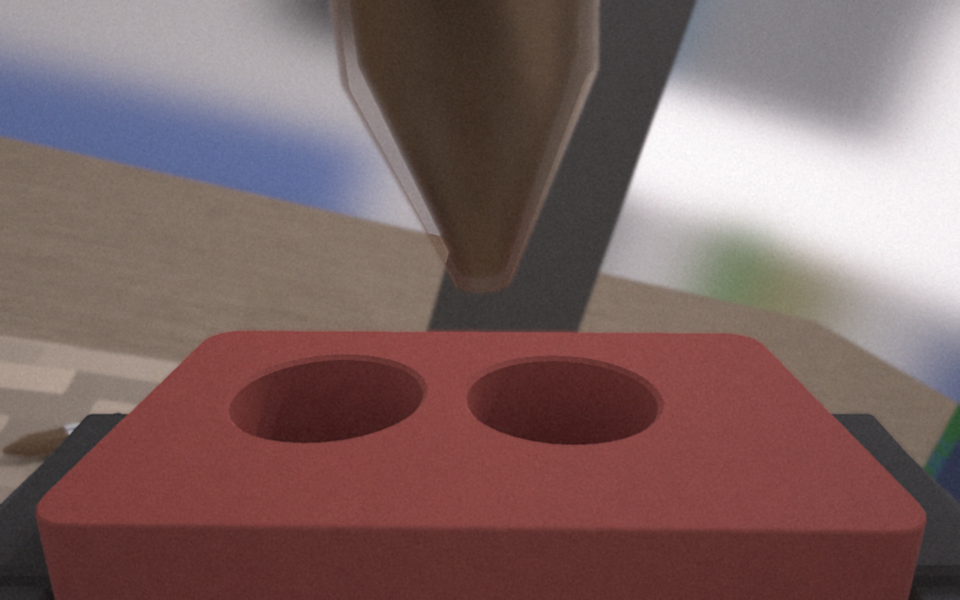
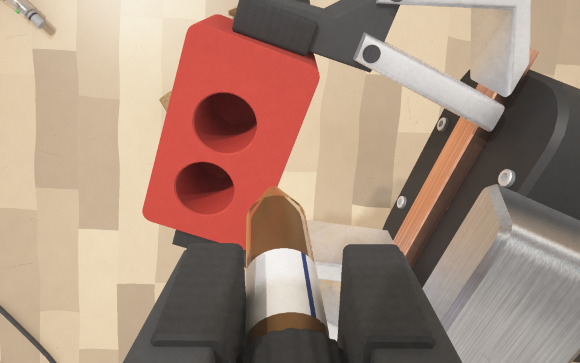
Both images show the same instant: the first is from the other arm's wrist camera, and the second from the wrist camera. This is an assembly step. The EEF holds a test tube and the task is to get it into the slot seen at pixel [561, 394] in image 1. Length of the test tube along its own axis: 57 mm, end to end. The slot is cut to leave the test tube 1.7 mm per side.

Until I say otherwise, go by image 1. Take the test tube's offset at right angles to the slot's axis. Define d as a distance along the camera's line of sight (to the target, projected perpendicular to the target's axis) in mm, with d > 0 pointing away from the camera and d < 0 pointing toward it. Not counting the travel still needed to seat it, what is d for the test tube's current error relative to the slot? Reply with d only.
-16.2
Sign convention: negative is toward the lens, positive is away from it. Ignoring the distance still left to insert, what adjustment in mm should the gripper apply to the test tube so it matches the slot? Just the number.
16.2
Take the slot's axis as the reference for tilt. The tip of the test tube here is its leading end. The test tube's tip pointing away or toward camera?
away
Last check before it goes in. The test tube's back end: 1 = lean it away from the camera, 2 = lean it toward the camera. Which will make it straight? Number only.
1
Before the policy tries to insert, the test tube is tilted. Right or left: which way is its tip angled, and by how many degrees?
Right, 3 degrees
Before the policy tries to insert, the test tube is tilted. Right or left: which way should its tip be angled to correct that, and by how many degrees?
Left, 3 degrees
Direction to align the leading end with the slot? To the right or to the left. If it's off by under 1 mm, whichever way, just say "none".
Right
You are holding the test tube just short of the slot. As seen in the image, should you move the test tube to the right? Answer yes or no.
Yes
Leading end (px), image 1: (482, 281)
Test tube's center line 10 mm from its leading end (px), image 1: (470, 100)
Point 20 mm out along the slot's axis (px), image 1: (571, 153)
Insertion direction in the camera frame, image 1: [0.00, 0.95, 0.32]
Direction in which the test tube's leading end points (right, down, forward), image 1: [0.06, 0.90, 0.43]
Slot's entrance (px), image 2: (225, 124)
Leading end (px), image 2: (273, 191)
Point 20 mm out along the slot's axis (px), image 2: (211, 153)
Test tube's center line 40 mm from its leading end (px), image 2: (286, 330)
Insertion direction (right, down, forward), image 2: [0.01, -0.43, 0.90]
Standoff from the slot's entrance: 14.7 mm
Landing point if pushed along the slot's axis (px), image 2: (275, 166)
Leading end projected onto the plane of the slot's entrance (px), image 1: (482, 504)
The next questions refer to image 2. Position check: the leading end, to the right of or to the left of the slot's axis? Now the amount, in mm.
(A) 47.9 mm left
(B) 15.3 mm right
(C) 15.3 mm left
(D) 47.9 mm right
B
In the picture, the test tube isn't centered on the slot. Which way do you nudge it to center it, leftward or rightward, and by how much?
Leftward, 15.3 mm
